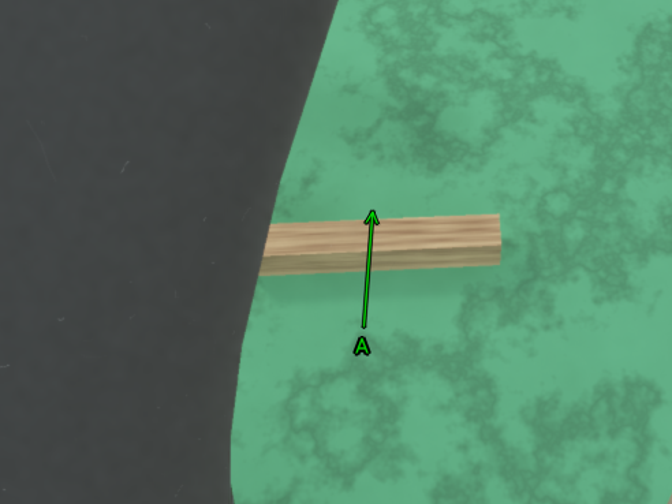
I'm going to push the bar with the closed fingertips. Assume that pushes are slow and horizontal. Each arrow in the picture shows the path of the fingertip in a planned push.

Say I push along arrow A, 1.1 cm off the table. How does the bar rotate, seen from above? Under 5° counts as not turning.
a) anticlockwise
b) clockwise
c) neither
b
